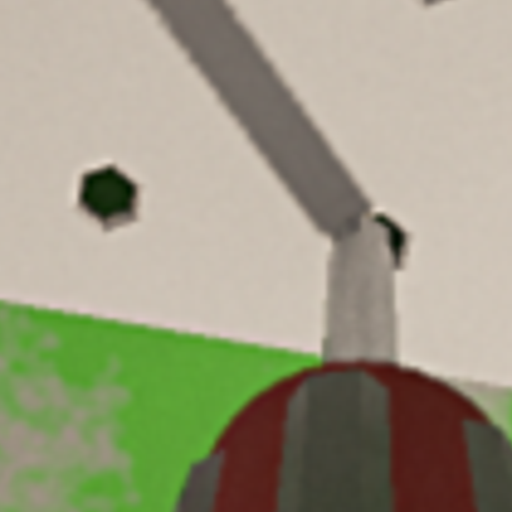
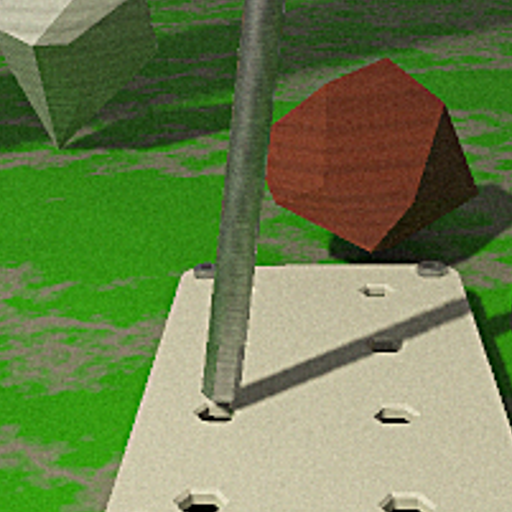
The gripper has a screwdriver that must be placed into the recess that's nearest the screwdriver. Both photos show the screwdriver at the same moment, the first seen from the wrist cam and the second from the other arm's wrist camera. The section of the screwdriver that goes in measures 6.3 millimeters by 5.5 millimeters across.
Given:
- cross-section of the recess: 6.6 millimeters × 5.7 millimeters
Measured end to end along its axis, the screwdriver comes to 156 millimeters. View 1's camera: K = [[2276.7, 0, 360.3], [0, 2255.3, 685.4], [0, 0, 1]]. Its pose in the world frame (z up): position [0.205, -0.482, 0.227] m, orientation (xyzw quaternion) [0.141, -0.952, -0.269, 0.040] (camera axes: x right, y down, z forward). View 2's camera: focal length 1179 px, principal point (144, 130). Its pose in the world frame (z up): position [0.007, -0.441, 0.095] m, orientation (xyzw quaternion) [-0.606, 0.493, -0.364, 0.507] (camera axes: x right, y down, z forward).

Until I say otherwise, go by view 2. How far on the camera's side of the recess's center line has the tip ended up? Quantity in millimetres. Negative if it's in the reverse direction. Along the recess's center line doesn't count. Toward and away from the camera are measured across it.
-2
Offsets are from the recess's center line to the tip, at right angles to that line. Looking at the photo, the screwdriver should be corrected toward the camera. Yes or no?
Yes
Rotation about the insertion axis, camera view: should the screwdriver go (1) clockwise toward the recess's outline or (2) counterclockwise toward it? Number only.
1
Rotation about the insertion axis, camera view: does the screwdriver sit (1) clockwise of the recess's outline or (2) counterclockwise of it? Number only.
2
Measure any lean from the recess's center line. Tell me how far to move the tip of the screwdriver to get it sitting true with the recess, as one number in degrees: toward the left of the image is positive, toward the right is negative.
-9°
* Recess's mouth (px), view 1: (375, 244)
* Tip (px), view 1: (360, 243)
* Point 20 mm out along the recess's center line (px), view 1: (377, 319)
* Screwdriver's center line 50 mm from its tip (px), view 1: (360, 373)
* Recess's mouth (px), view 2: (216, 411)
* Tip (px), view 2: (220, 396)
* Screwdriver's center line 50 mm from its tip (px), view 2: (254, 97)
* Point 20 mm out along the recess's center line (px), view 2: (211, 295)
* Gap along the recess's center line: 2 mm
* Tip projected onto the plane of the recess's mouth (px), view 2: (220, 406)
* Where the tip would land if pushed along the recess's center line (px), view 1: (360, 236)
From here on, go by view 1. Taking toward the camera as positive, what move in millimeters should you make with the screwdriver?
-1 mm
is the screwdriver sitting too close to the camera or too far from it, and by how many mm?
too close to the camera, 1 mm
